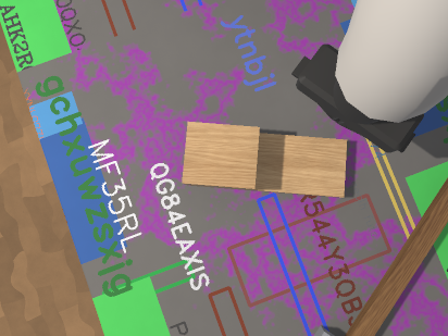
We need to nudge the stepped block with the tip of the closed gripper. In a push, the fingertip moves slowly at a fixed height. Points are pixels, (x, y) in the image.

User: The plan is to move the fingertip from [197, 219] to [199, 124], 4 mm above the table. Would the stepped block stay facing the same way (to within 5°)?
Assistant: No.
